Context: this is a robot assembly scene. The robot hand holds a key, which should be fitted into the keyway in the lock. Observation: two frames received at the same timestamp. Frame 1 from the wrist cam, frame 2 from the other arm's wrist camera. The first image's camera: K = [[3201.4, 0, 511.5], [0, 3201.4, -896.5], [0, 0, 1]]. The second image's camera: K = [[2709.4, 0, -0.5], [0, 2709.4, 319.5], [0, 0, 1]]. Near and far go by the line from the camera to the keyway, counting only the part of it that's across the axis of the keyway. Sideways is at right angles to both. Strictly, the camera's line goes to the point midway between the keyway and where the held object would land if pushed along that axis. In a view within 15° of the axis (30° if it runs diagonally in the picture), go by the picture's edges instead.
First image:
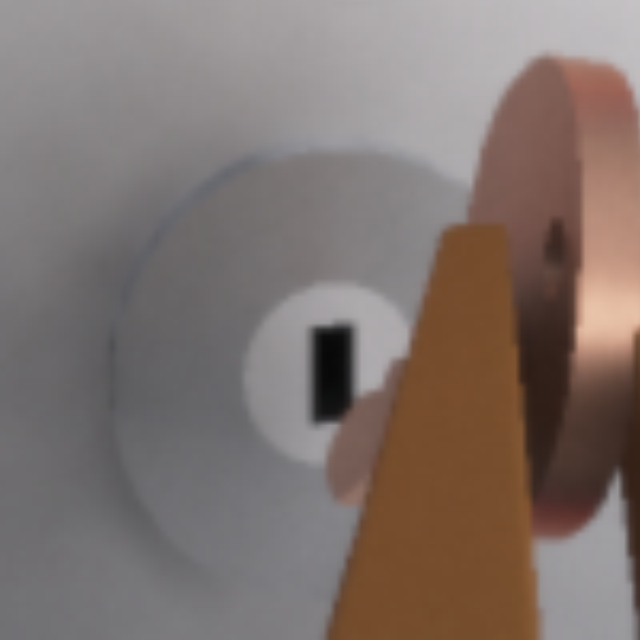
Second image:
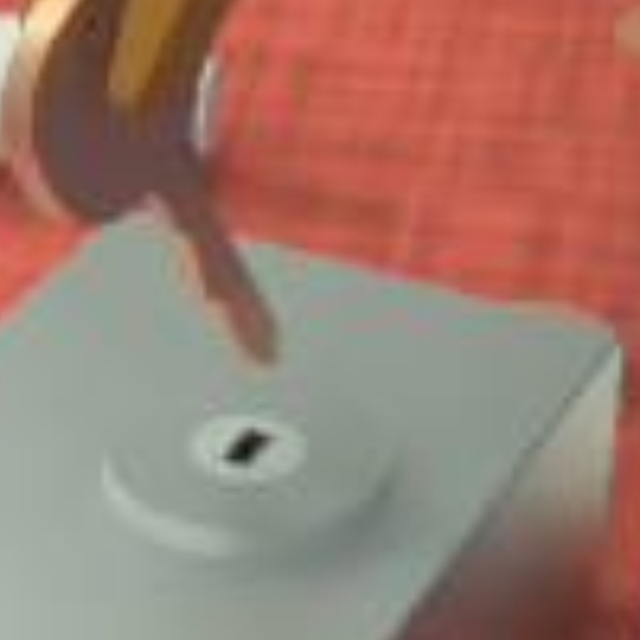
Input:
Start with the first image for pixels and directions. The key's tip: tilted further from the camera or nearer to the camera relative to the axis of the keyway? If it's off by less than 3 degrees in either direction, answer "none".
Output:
Further
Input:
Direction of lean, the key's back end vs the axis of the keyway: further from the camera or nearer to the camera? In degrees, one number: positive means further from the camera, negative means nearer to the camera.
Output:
-25
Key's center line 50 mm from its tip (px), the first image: x=572, y=272
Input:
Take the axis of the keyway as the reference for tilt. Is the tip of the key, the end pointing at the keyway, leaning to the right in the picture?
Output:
No
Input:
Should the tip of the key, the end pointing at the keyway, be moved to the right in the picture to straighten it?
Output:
Yes
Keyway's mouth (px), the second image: x=247, y=447
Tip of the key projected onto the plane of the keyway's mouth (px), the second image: x=261, y=434
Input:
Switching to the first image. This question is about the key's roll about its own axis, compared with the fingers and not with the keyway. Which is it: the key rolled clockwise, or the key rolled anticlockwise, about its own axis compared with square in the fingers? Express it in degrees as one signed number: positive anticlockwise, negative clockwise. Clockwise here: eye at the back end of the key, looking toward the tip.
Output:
-3
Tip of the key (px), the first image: x=346, y=464
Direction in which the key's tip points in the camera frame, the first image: [-0.28, 0.54, 0.79]
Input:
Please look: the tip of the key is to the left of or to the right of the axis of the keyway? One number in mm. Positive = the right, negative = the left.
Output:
-1.1
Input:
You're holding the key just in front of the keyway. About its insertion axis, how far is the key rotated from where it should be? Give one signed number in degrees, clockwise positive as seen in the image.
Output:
+9°
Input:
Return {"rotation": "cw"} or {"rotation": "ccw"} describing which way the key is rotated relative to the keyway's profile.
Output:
{"rotation": "cw"}
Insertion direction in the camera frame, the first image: [-0.17, 0.08, 0.98]
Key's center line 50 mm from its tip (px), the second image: x=86, y=55
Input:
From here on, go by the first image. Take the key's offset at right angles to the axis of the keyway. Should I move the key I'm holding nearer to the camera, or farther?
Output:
I should move it nearer.
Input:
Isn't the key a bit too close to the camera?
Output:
No
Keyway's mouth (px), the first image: x=331, y=373
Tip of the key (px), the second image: x=263, y=360
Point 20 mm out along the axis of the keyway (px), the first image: x=368, y=472
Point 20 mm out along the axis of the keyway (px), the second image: x=251, y=283
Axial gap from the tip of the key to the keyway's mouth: 9.2 mm
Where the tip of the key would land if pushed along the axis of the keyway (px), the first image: x=330, y=419
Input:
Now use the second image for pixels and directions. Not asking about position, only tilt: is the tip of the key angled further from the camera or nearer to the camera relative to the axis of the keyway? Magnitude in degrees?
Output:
Further, 23 degrees
